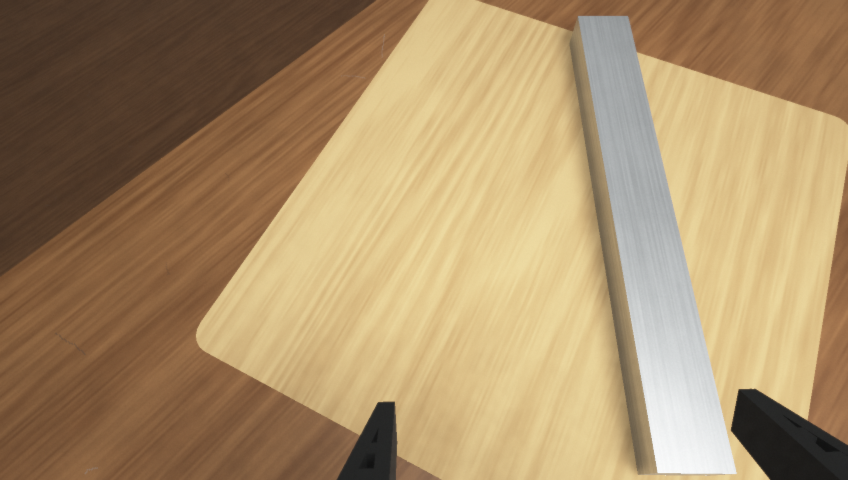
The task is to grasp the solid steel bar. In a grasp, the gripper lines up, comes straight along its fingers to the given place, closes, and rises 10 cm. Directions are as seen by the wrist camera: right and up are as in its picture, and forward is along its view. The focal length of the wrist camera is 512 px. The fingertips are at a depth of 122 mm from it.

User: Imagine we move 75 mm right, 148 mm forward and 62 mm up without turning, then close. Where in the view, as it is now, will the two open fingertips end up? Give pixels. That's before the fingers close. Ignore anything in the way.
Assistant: (554, 205) and (707, 200)

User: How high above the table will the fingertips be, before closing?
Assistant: 9 mm

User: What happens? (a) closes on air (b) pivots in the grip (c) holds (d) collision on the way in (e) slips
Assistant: c
